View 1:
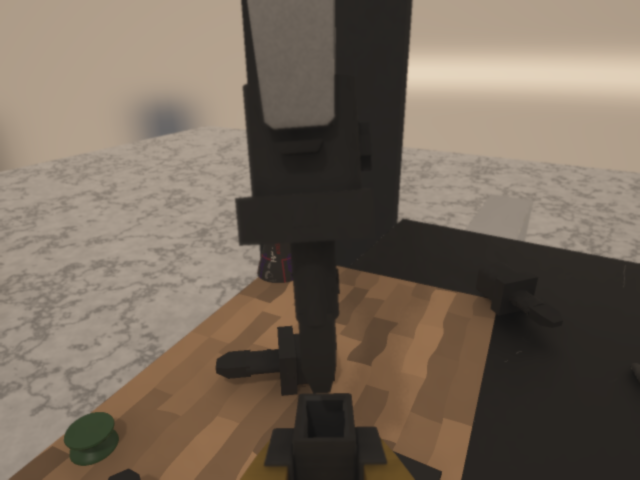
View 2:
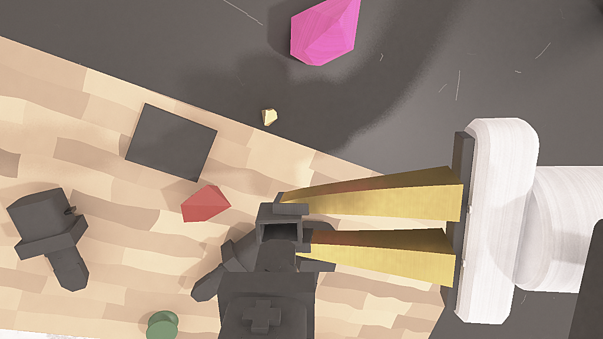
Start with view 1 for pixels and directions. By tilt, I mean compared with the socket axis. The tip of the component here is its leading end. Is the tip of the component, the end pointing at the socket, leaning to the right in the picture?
Yes

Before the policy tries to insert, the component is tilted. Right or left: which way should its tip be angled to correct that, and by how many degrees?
Left, 2.5 degrees
